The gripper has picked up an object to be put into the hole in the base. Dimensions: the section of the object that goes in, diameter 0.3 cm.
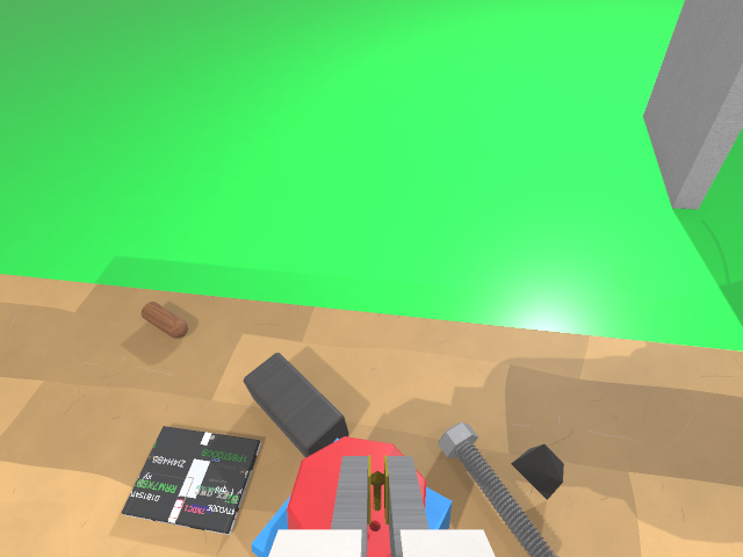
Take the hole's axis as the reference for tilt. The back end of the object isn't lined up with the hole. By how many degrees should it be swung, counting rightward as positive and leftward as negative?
+3°
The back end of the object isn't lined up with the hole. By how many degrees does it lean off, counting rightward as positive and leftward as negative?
-3°
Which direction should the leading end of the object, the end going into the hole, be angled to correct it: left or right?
left
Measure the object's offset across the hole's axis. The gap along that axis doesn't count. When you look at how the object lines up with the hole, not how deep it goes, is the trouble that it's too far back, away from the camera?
Yes
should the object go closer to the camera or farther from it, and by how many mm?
closer to the camera, 3.1 mm
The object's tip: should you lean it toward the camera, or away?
toward
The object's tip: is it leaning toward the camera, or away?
away
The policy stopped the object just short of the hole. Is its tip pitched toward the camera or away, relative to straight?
Its tip is pitched away from the camera.
